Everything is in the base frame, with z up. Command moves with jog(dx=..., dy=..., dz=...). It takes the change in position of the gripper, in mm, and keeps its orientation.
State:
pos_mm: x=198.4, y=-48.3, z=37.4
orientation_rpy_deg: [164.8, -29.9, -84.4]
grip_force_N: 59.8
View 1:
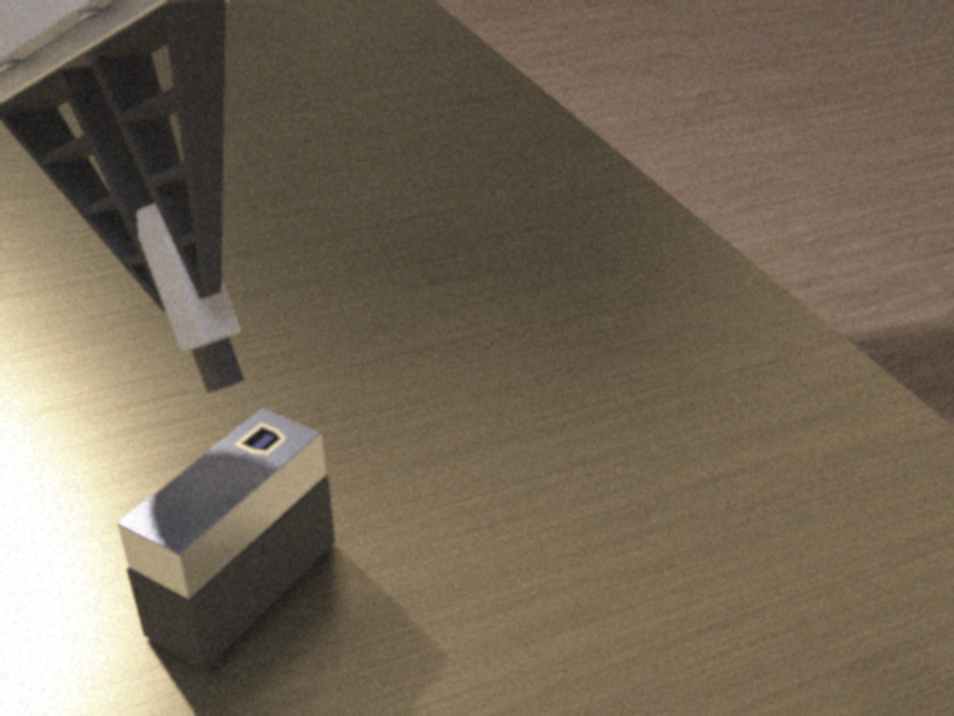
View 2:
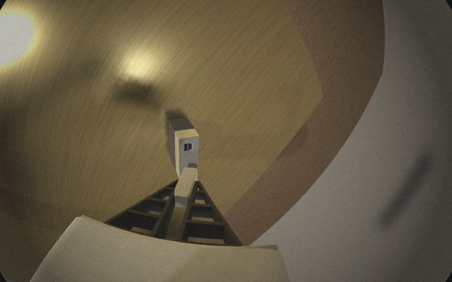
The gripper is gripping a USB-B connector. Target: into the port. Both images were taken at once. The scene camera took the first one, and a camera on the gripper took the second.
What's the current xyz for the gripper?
x=198.4, y=-48.3, z=37.4

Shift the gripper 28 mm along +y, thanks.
jog(dx=0.0, dy=28.0, dz=0.0)

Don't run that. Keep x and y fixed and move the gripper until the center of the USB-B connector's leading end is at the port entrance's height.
jog(dx=0.0, dy=0.0, dz=-21.4)
